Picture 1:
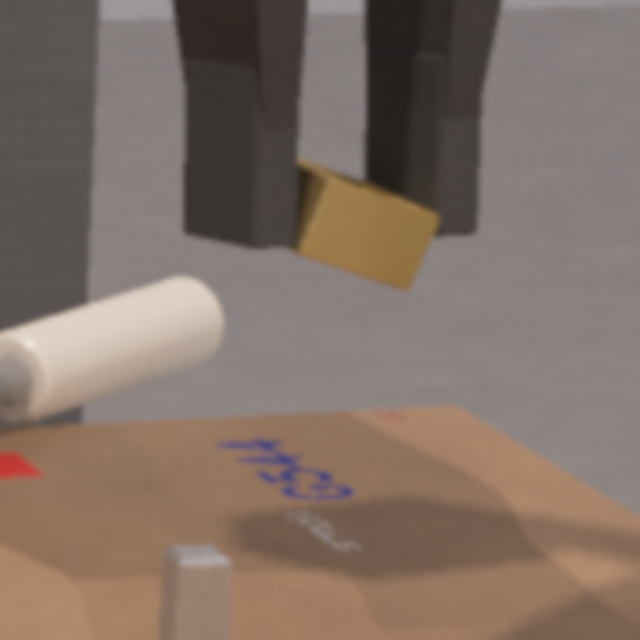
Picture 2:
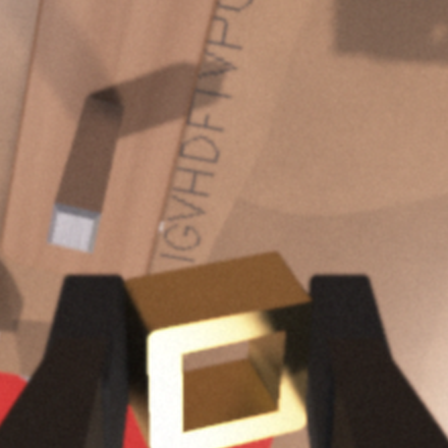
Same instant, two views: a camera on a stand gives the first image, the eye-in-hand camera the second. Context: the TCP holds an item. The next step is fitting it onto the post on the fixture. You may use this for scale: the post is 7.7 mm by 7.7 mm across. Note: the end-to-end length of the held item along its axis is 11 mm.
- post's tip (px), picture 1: (197, 551)
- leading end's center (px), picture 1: (317, 255)
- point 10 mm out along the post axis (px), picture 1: (201, 481)
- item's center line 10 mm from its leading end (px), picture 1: (345, 188)
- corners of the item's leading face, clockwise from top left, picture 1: (223, 216), (334, 254), (411, 293), (298, 255)
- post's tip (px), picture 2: (72, 231)
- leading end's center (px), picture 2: (201, 328)
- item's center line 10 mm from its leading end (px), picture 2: (228, 377)
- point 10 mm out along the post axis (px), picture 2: (64, 263)
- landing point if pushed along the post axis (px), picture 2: (208, 190)
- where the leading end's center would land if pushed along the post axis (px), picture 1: (302, 521)
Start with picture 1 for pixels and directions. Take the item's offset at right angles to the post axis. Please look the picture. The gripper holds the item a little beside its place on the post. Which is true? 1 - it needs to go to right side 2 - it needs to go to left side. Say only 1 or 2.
2
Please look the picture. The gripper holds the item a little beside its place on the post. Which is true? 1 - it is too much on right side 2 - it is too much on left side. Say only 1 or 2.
1
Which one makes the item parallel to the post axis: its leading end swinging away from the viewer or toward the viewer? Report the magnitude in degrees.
away, 8°
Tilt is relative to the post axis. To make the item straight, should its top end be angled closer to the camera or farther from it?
It should be angled closer to the camera.
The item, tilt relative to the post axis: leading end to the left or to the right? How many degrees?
left, 19°
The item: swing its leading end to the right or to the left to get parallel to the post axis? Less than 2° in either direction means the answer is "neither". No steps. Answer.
right
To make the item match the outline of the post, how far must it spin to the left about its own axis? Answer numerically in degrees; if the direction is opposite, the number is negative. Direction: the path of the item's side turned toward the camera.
14
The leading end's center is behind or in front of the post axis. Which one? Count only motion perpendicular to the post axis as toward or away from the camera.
behind
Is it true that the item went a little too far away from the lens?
Yes
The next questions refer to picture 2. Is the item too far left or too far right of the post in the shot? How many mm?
Right, 20 mm
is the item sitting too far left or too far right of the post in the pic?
too far right
